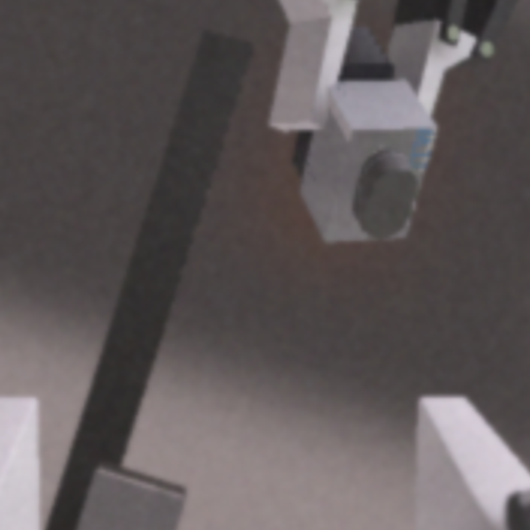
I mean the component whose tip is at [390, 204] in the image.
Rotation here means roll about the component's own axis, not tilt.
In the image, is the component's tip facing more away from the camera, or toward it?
Toward
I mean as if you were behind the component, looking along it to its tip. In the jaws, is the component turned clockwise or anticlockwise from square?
Clockwise
